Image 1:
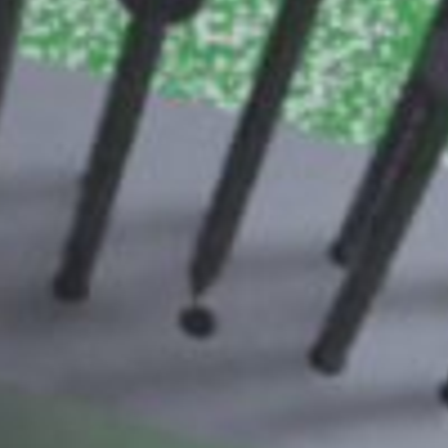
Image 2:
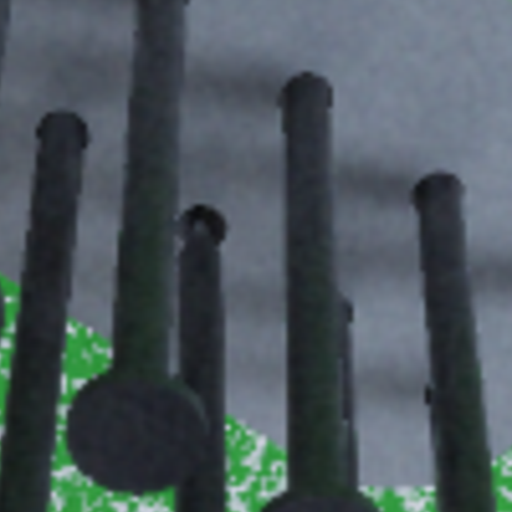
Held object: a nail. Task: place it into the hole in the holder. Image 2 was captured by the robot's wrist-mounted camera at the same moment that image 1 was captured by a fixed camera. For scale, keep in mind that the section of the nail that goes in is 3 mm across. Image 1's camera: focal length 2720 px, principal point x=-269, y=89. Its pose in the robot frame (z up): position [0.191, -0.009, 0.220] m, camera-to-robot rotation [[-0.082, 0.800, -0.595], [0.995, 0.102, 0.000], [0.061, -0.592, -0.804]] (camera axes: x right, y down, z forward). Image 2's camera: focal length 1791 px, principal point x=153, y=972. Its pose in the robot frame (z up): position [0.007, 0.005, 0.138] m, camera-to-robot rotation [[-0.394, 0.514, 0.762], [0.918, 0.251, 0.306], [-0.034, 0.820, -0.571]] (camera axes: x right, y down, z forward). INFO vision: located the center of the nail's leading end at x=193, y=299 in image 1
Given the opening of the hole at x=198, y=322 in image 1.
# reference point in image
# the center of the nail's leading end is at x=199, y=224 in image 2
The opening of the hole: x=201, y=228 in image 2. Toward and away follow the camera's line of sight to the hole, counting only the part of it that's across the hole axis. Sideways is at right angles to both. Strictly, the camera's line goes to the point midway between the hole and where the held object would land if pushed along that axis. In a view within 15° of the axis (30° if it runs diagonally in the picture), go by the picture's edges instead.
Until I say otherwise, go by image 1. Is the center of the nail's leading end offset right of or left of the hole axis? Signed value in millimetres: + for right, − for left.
-1.0
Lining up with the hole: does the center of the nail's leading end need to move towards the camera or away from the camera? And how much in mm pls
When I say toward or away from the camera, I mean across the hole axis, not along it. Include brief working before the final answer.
Image 1: tip at x=193, y=299, hole at x=198, y=322
Image 2: tip at x=199, y=224, hole at x=201, y=228
Let g be the gap along the axis, d the offset away from image 1's camera, and s the offset to the right in image 1
s ≈ -1.0 mm
In image 1 it looks 1.6 mm out along the axis: 0.56 g + 0.83 d = 1.6
In image 2 it looks -0.3 mm out along the axis: 0.54 g - 0.64 d + 0.55 s = -0.3
Solving: g = 1.5 mm, d = 0.9 mm
Final answer: towards, 0.9 mm
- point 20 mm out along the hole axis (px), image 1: x=249, y=185
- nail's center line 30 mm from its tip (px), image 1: x=276, y=71
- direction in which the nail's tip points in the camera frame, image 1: [-0.07, 0.62, 0.78]
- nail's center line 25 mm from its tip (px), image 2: x=200, y=470
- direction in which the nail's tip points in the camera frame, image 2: [0.01, -0.80, 0.60]
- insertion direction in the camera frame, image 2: [0.03, -0.82, 0.57]
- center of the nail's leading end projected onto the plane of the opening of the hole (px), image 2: x=200, y=210
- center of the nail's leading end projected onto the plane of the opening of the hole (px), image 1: x=190, y=309
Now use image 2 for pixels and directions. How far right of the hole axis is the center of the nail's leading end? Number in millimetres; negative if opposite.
-0.1
